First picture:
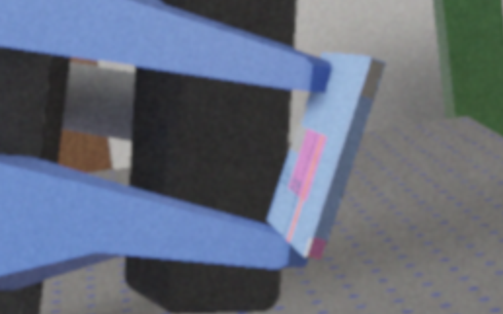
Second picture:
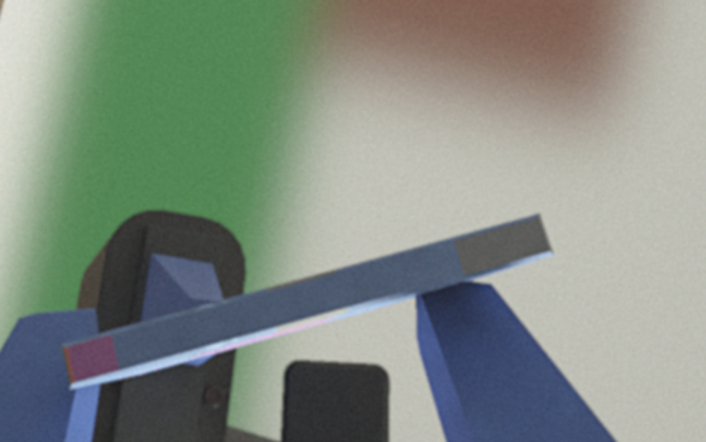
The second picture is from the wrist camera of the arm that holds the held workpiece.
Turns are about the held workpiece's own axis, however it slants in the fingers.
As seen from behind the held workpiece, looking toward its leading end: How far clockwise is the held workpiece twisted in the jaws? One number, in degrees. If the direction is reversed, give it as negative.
-11

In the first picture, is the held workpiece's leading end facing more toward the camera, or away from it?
Toward

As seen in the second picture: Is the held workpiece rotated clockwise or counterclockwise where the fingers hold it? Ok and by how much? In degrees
11° counterclockwise
